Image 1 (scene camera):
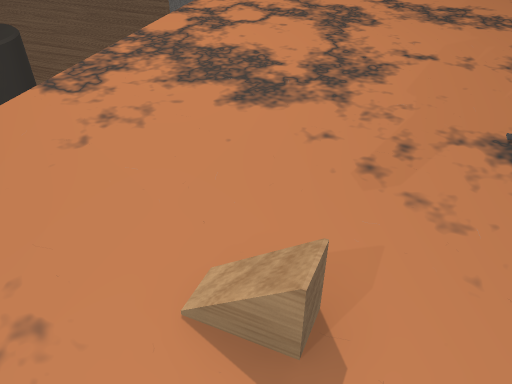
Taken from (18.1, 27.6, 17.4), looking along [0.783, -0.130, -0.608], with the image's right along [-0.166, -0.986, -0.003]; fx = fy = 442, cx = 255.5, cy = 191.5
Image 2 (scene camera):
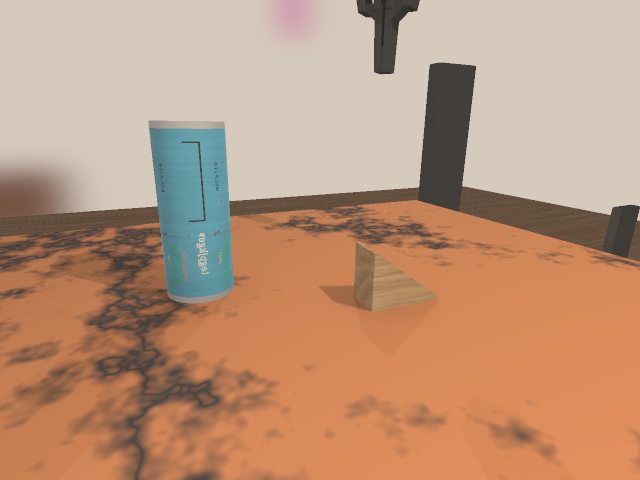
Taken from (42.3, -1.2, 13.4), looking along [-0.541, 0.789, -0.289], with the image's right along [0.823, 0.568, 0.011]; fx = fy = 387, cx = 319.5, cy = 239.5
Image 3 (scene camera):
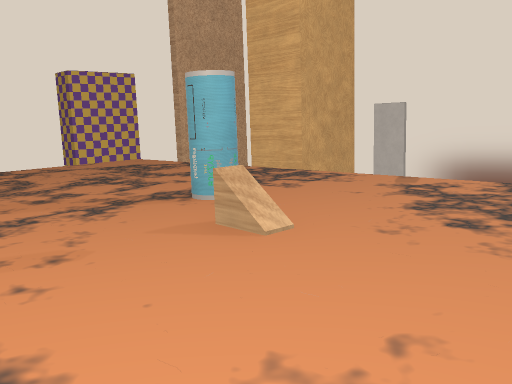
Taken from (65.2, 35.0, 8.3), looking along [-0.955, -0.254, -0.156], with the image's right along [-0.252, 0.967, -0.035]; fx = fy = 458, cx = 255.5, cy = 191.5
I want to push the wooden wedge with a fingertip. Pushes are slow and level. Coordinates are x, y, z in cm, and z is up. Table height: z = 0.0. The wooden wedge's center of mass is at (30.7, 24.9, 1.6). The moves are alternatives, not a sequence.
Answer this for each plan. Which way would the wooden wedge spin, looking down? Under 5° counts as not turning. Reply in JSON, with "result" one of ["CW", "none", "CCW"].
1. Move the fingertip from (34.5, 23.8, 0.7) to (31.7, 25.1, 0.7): {"result": "CCW"}
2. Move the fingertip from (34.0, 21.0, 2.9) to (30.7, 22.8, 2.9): {"result": "CW"}
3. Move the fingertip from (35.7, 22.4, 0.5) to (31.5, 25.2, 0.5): {"result": "CCW"}
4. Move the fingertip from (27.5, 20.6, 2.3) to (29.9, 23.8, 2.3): {"result": "none"}
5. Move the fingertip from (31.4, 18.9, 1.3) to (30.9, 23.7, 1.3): {"result": "none"}
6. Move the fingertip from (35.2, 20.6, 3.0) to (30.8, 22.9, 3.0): {"result": "CW"}
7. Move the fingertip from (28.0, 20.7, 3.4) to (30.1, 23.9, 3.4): {"result": "none"}
